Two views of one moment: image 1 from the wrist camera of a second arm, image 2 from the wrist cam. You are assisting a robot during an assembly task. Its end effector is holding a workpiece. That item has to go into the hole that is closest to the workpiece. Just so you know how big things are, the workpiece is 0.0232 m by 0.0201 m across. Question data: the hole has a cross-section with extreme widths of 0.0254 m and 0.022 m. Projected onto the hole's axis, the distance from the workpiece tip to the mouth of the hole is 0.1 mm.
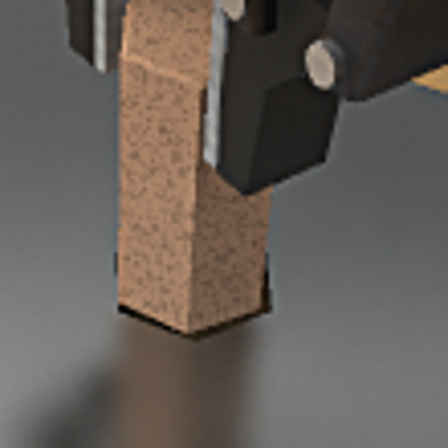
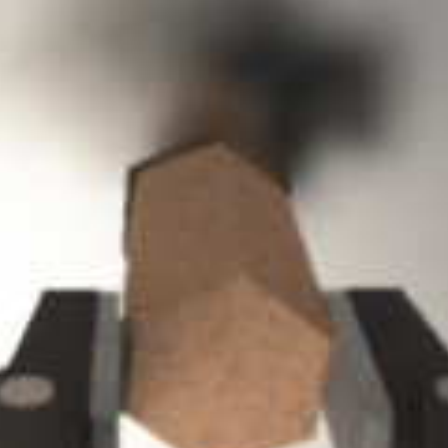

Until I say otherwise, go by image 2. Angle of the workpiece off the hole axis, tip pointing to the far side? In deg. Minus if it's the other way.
0

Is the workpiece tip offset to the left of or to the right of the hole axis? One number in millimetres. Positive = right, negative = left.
-0.1

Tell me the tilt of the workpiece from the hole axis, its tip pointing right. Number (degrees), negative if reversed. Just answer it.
0

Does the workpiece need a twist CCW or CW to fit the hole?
It needs a 5° twist CCW.

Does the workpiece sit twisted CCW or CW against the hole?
It sits twisted 5° CW.
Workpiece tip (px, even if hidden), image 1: (190, 281)
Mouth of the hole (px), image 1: (193, 281)
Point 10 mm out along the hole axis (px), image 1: (196, 225)
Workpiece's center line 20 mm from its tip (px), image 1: (196, 165)
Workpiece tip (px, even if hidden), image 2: (205, 221)
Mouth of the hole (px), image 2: (205, 217)
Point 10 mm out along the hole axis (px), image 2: (209, 248)
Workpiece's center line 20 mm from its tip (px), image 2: (214, 288)
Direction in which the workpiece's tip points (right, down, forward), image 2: [-0.01, -0.25, 0.97]
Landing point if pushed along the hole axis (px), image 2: (205, 221)
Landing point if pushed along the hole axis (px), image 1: (190, 282)
